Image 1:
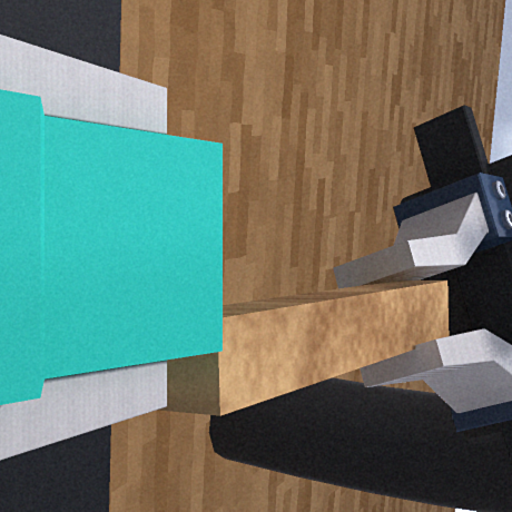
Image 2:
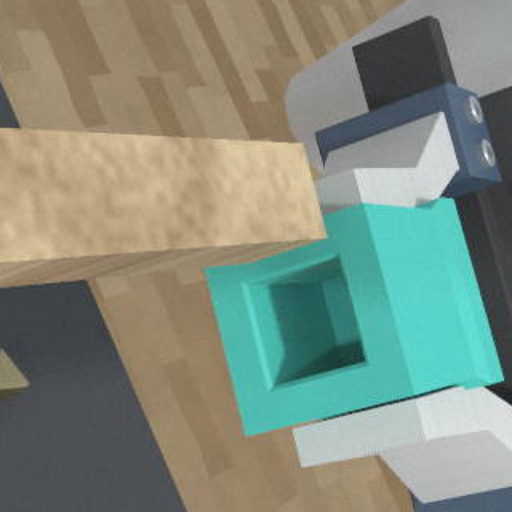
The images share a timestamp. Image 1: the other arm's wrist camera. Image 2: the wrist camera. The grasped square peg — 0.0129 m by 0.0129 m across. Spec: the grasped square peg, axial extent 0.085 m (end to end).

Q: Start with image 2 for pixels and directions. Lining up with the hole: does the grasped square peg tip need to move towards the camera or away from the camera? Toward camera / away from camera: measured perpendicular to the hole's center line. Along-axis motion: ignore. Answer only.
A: towards
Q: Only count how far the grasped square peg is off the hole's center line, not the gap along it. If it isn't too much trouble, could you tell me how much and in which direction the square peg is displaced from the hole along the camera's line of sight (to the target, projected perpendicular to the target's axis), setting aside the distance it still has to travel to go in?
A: 2 mm away from the camera
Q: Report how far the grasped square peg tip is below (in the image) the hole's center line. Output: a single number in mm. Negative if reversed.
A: -16
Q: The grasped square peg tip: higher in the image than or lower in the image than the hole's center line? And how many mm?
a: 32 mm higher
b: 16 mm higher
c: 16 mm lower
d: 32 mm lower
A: b
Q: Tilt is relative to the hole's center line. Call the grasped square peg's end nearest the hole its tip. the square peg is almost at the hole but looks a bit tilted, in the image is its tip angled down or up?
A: its tip is angled up.
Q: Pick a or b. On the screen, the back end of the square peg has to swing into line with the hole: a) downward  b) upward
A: b
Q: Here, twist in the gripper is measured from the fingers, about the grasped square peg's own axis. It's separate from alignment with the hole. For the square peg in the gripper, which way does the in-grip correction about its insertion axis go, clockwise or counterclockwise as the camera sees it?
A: clockwise
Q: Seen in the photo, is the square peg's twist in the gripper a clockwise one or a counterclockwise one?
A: It's a counterclockwise twist.
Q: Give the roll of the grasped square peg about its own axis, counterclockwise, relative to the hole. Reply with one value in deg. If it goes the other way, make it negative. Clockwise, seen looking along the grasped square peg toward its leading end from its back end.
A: -1
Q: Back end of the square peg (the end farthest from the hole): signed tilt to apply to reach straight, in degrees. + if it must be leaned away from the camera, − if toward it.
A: -6°
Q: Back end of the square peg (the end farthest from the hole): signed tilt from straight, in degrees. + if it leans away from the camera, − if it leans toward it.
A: 6°
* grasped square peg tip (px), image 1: (180, 364)
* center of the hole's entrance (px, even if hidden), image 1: (150, 247)
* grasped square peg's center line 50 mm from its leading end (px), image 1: (351, 324)
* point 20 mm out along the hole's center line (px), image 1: (250, 247)
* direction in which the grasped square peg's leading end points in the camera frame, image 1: [-0.44, 0.02, -0.90]
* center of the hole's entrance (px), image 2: (303, 322)
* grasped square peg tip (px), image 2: (275, 204)
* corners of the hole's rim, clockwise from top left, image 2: (245, 285), (336, 256), (363, 362), (270, 386)
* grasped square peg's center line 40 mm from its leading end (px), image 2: (65, 210)
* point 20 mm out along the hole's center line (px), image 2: (228, 331)
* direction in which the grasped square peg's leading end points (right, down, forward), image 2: [0.57, -0.04, 0.82]
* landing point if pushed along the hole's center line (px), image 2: (287, 205)
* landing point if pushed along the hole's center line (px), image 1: (161, 368)
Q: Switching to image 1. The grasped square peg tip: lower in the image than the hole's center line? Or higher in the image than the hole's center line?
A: lower
